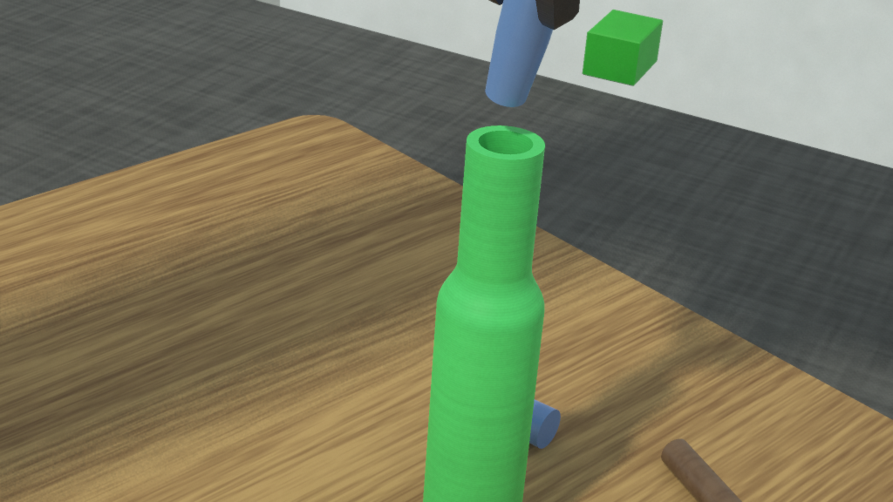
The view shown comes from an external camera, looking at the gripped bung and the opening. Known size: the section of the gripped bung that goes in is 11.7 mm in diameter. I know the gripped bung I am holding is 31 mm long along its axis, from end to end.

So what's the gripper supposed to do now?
Tilt the gripped bung's top 9 degrees to the left and 11 degrees away from the viewer, pivoting on its lower end. Shift the gripped bung 1.0 mm to the right and 3.6 mm toward the viewer. Then guide it straight in.
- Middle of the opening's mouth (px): (505, 142)
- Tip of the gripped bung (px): (505, 94)
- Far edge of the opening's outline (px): (506, 130)
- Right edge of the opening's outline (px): (533, 144)
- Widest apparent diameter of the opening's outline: 55 px
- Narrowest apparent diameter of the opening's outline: 23 px
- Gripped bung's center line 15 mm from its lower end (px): (521, 38)
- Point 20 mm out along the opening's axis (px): (513, 59)
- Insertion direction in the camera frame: [-0.06, 0.86, 0.50]
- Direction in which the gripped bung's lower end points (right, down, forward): [-0.20, 0.73, 0.65]
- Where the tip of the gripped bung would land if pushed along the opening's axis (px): (502, 135)
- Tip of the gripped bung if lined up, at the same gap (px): (509, 101)
